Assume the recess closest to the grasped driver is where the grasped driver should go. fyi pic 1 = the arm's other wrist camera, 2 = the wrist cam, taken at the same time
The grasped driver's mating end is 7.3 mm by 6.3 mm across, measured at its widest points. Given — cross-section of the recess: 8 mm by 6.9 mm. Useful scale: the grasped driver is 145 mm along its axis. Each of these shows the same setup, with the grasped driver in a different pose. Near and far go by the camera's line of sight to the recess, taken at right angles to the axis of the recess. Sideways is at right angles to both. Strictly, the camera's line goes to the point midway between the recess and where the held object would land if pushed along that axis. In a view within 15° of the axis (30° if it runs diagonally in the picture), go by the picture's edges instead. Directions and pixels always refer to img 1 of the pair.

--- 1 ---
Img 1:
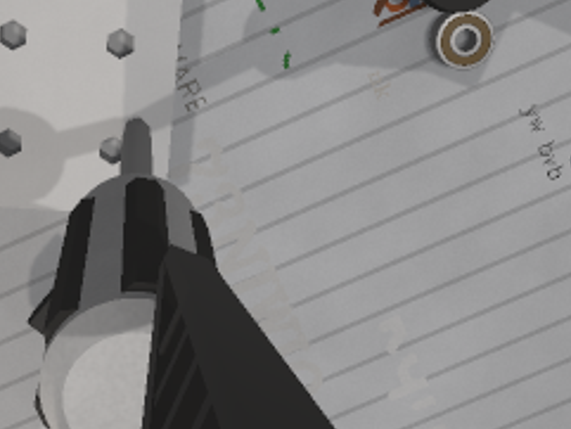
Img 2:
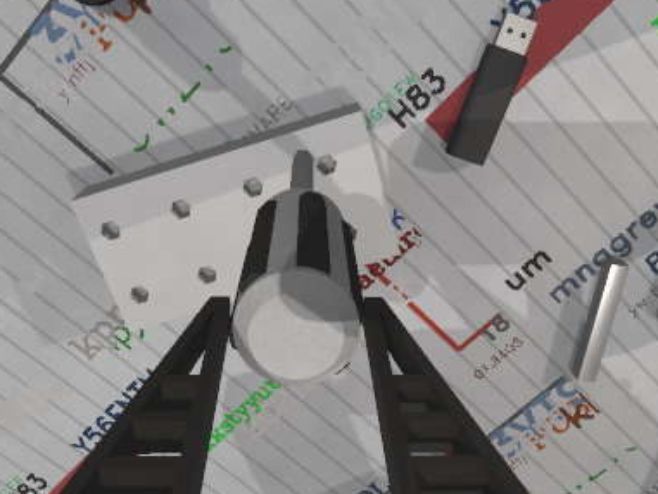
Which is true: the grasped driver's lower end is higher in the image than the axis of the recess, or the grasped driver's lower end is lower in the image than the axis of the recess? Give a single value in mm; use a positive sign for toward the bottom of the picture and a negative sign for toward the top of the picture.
-6.6
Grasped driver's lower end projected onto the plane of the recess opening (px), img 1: (136, 125)

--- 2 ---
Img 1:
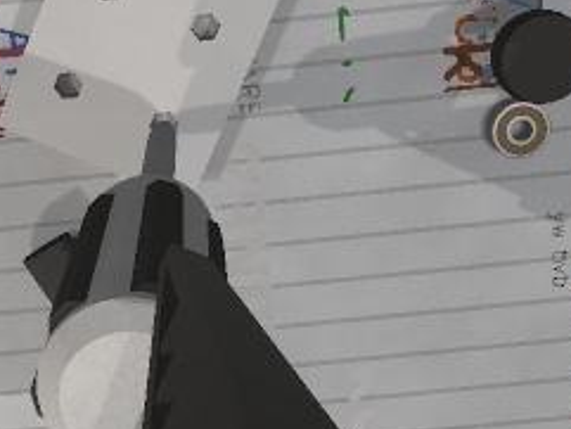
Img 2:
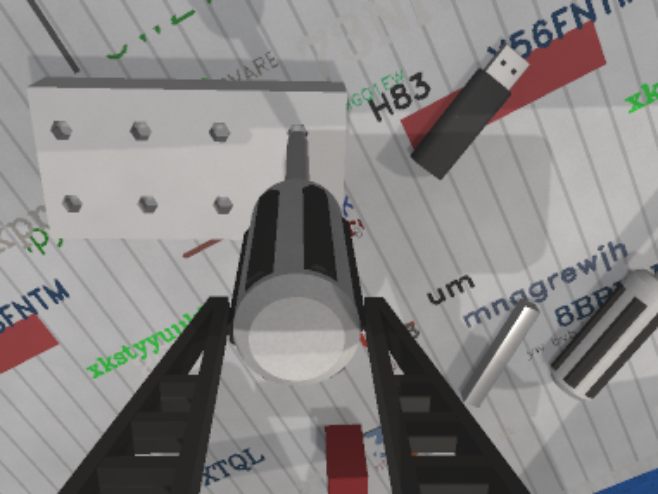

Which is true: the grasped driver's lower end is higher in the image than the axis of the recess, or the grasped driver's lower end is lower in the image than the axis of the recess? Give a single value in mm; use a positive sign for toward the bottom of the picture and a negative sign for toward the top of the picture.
0.0
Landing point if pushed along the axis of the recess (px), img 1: (163, 125)

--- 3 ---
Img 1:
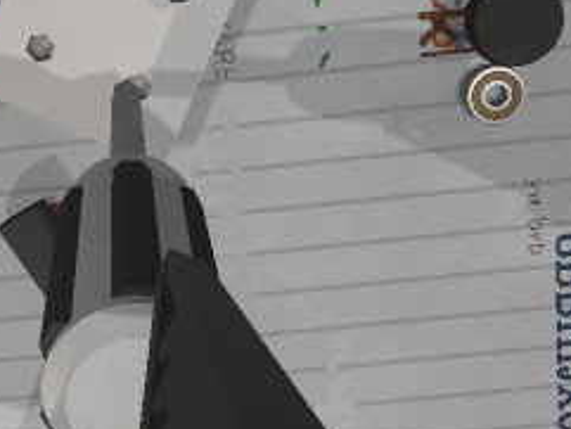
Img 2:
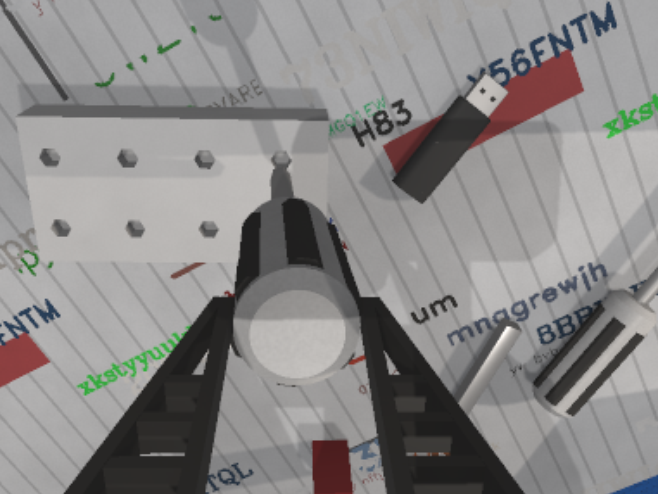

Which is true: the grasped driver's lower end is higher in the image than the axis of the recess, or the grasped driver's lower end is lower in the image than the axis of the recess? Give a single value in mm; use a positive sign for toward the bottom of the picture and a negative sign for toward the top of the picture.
-0.9
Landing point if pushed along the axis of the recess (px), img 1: (128, 84)

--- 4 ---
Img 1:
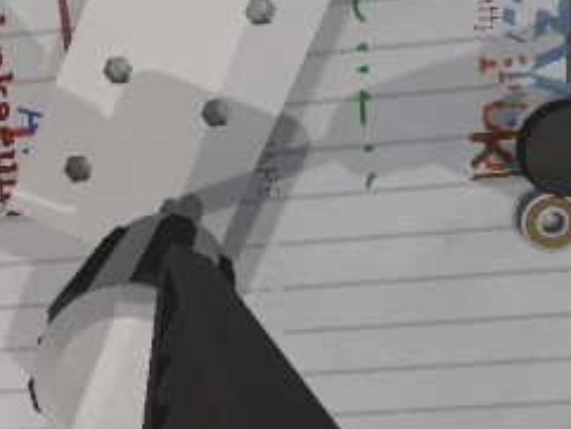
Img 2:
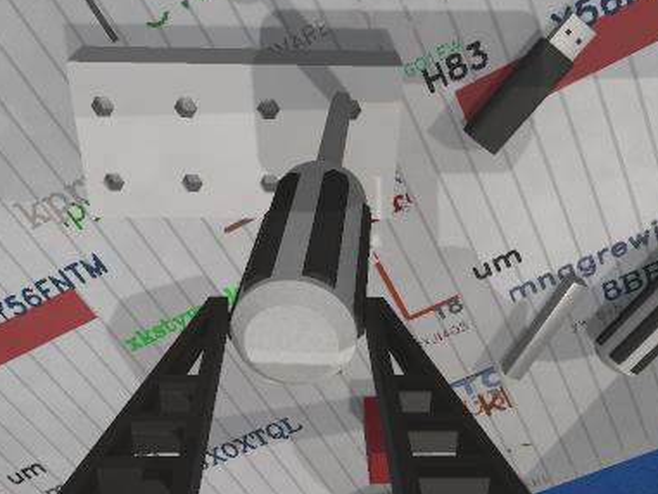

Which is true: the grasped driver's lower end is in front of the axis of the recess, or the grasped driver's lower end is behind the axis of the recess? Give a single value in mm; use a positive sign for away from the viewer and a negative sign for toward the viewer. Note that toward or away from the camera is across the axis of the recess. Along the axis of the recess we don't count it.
-3.0
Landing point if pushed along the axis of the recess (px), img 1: (190, 205)
